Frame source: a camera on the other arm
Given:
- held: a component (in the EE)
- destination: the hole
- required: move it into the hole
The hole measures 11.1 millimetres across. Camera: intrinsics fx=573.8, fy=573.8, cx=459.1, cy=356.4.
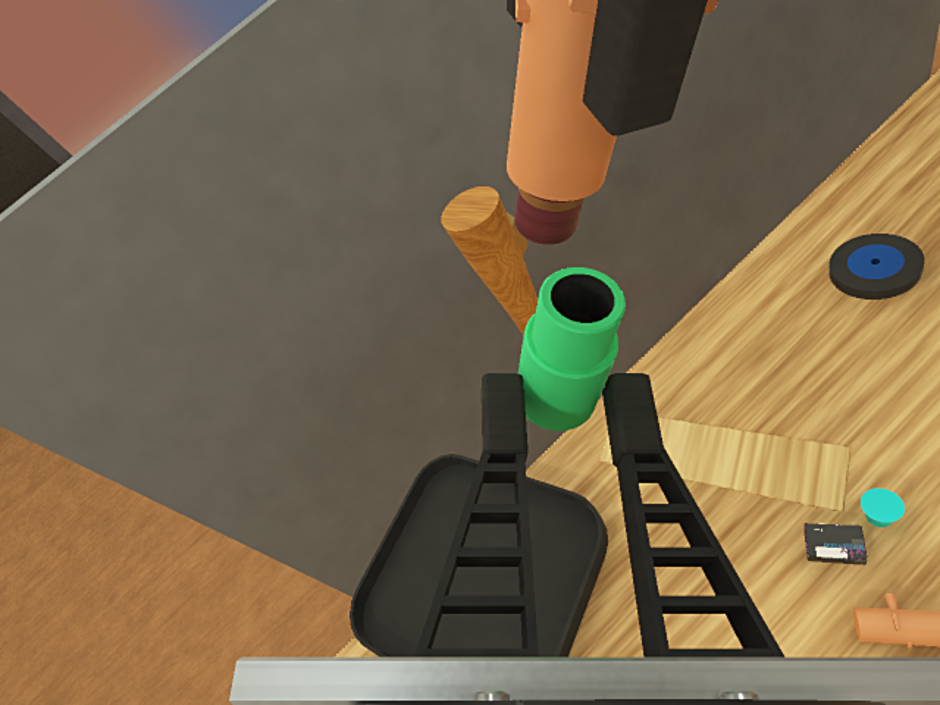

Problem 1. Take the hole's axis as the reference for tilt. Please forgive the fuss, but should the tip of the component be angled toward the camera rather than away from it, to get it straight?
No
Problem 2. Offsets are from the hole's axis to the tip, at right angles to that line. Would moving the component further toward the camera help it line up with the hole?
Yes
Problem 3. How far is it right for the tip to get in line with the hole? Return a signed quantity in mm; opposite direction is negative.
8.9
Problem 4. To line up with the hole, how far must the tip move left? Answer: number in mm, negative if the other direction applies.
-8.9
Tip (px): (544, 224)
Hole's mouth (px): (582, 297)
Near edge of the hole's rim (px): (577, 322)
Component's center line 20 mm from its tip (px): (566, 112)
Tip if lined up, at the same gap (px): (593, 259)
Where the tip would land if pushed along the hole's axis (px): (538, 264)
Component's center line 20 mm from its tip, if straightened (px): (562, 116)
